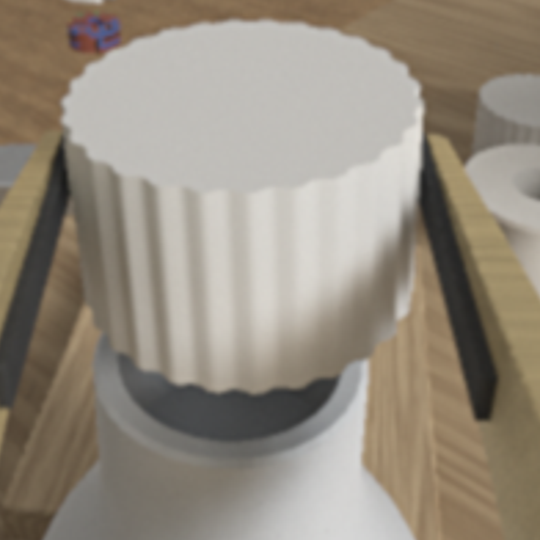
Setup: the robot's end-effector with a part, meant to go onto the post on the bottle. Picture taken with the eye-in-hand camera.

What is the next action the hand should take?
Tilt the part's top 2° to the right, pivoting on its bottom. Shift the part 2 mm to the left and 4 mm toward the viewer. Then slide it straight on.

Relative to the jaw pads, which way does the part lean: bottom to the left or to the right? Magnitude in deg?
right, 2°
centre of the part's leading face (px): (247, 270)
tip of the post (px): (229, 351)
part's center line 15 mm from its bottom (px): (243, 166)
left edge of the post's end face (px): (99, 349)
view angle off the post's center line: 47°
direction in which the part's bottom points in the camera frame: [0.05, 0.91, 0.42]
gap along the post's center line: 10 mm
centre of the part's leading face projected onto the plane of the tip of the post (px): (246, 331)
